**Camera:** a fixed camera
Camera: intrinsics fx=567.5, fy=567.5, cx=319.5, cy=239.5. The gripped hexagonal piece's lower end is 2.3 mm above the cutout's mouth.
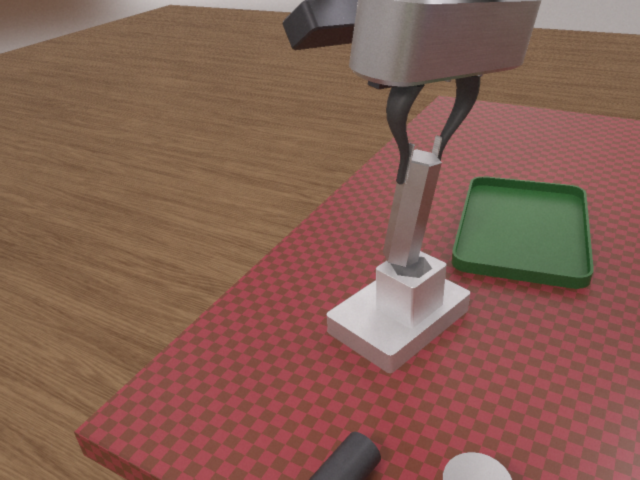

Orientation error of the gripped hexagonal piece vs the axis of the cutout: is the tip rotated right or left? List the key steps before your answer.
Tip at (399, 257)
50 mm back along its center line: (412, 202)
If it were straight, that would be at (401, 202)
The difference has a component of 10.7 px right
At about 1.35 px/mm, that's 10.7 / 1.35 = 7.9 mm
Its top leans asin(7.9 / 50) = 9° that way, so its tip points left
Final answer: Left
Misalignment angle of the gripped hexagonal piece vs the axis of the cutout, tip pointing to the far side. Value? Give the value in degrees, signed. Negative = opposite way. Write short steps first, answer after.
If it were straight, the gripped hexagonal piece would be seen about 55° from end-on
It's seen about 58° from end-on
Its top leans 58 - 55 = 3° to the far side, so its tip points to the near side
Final answer: -3
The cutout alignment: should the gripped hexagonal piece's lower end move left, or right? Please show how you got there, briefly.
Tip at (399, 257), cutout at (411, 265)
Gap along the axis ≈ 2.3 mm
Pushed straight in, it lands at (399, 260)
Its miss has a component of 11.8 px left
Scale that way ≈ 1.28 px/mm
Offset = 11.8 / 1.28 = 9.2 mm
Final answer: Right
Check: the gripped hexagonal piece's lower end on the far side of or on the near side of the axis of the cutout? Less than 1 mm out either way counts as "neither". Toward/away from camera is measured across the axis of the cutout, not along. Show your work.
Tip at (399, 257), cutout at (411, 265)
Gap along the axis ≈ 2.3 mm
Pushed straight in, it lands at (399, 260)
Its miss has a component of 5.2 px to the far side
Scale that way ≈ 0.73 px/mm
Offset = 5.2 / 0.73 = 7.1 mm
Final answer: Far side
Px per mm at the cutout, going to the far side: 0.7
